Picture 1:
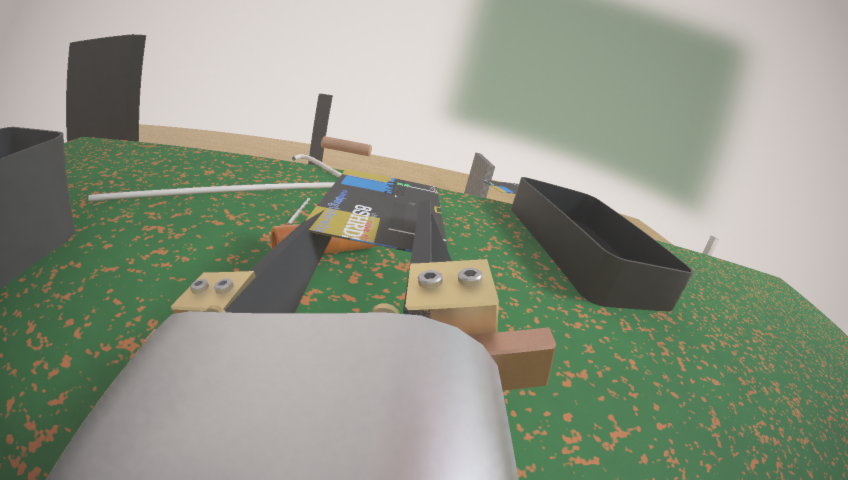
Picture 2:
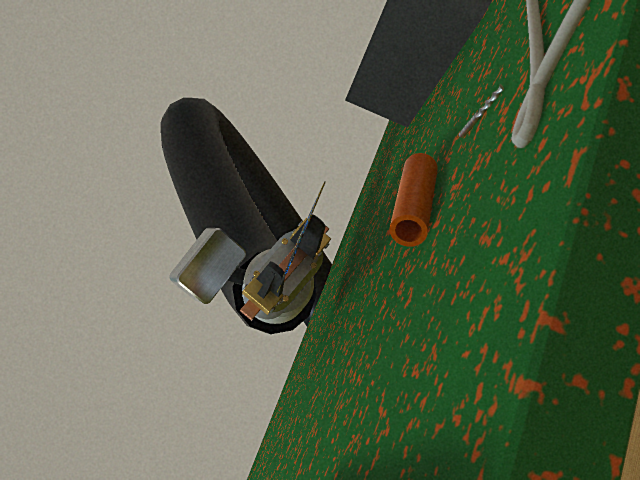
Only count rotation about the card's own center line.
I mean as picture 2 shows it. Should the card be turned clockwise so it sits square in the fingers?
Yes
